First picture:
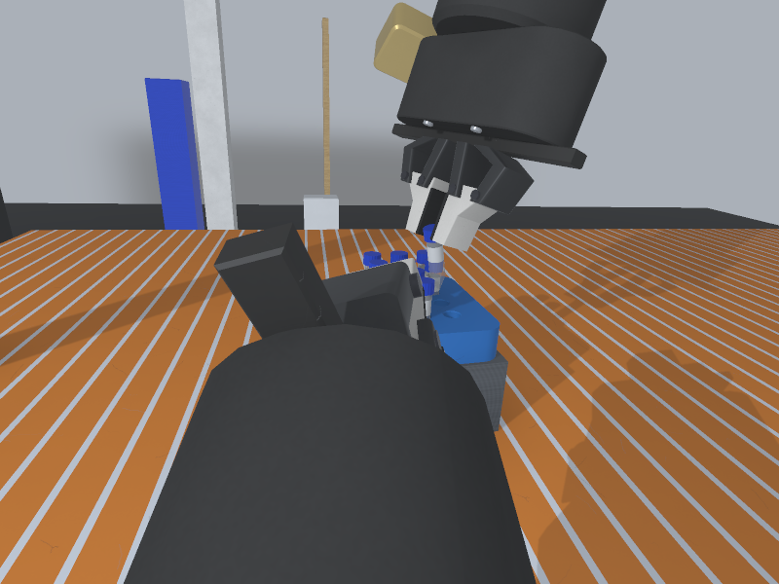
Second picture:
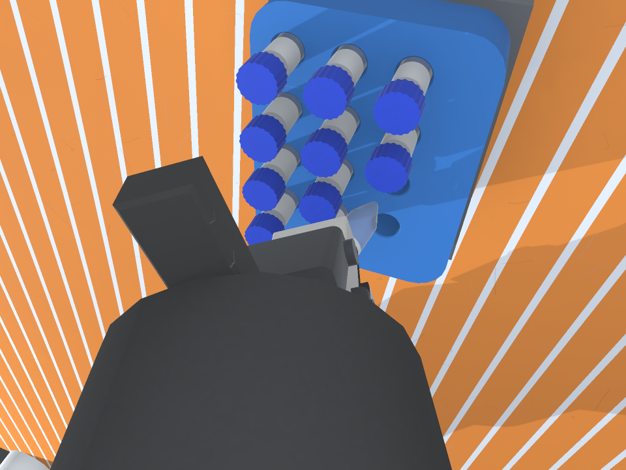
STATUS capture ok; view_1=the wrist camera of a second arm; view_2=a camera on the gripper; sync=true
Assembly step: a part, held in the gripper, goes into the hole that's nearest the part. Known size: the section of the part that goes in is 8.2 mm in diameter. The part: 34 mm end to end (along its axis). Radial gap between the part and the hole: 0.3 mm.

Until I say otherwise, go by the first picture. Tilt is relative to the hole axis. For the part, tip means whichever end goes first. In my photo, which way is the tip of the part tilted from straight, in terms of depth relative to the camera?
Away from the camera

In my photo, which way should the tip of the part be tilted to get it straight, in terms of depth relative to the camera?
Toward the camera

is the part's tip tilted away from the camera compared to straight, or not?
yes

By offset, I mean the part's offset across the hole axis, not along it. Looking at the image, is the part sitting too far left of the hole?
Yes

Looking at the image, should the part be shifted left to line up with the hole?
No

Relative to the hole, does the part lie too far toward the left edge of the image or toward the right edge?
It lies too far toward the left edge.

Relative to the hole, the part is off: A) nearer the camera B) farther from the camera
A

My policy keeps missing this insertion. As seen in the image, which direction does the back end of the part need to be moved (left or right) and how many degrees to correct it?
Right, 8 degrees

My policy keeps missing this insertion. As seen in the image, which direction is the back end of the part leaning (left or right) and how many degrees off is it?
Left, 8 degrees
